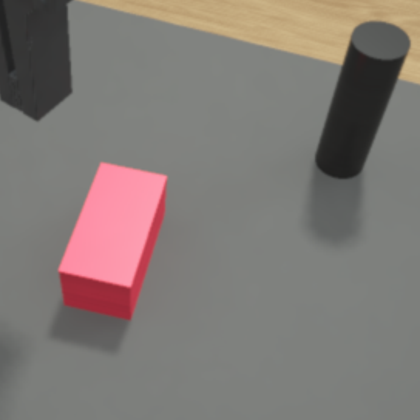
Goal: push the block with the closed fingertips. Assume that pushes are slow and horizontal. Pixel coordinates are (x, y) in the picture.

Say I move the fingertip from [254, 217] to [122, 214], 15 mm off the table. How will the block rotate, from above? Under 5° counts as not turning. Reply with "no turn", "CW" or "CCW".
CCW
